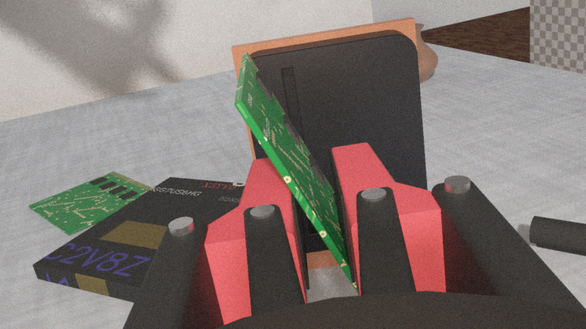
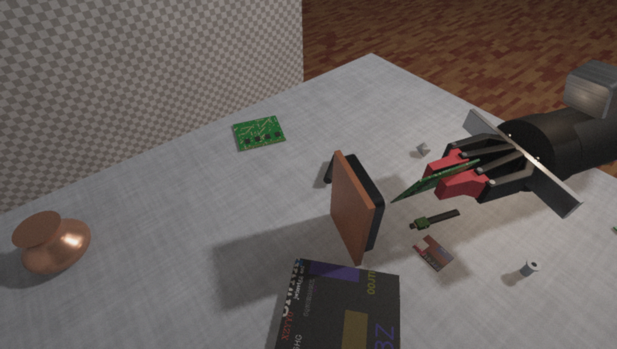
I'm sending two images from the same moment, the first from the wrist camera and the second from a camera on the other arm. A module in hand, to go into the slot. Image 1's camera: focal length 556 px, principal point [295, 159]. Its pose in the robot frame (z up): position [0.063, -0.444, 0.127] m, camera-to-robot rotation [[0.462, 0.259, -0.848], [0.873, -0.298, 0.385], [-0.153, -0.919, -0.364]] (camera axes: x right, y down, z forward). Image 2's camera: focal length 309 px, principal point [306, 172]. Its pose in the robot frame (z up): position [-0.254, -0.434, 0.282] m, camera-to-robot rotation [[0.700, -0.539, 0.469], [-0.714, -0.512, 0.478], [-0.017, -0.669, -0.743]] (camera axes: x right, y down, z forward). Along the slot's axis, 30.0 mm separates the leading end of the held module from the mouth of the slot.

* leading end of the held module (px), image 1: [301, 142]
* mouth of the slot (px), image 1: [301, 156]
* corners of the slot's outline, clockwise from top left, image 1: [281, 69], [292, 67], [318, 233], [309, 234]
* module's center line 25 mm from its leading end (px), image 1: [307, 172]
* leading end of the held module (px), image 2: [403, 193]
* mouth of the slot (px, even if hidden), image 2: [370, 214]
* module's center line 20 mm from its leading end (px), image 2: [422, 186]
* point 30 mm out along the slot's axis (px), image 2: [400, 204]
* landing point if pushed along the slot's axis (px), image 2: [372, 202]
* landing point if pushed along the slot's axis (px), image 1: [297, 114]

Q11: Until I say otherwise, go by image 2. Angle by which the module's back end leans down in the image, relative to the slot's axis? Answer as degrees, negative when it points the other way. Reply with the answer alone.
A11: -2

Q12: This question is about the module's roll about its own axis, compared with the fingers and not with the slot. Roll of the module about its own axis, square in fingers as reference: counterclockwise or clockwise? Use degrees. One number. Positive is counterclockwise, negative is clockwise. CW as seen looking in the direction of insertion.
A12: +22

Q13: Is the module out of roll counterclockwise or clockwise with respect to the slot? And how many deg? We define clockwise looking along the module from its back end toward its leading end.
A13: 22° counterclockwise

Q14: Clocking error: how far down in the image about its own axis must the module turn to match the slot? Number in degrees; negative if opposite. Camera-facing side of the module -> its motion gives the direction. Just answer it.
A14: -22

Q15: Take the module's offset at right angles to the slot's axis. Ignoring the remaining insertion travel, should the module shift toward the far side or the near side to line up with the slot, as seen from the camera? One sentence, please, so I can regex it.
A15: It should shift toward the far side.

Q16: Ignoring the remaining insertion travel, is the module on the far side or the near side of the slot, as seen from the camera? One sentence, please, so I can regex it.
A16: It is on the near side.

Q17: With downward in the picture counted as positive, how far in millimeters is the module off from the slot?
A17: -9.0 mm

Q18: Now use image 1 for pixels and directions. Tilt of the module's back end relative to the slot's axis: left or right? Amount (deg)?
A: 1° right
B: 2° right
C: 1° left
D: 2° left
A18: B
